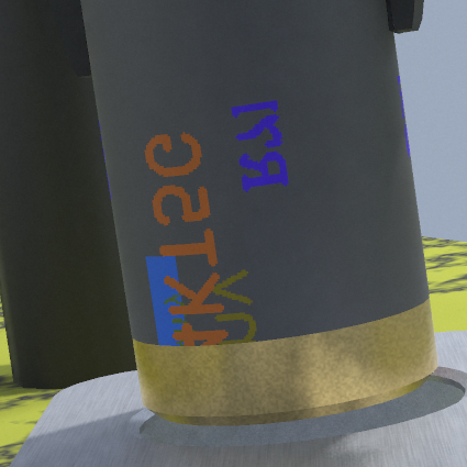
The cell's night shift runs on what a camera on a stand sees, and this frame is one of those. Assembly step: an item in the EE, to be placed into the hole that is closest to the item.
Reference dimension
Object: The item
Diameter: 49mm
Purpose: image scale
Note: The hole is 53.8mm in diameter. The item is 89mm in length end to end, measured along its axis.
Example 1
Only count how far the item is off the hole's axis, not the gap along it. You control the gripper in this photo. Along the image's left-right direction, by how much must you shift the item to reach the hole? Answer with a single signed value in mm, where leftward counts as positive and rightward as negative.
-1.3 mm
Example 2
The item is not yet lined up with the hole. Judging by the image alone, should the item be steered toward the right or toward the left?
Toward the right
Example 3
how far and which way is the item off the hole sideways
1.3 mm left
